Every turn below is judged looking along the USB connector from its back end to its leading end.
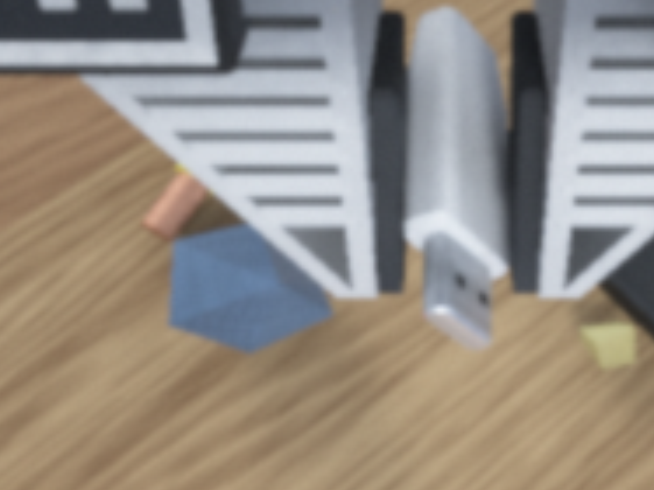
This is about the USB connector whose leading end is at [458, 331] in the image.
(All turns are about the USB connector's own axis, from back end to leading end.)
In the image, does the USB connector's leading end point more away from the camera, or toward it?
toward

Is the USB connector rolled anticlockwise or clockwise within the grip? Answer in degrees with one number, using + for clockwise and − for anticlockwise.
30.5
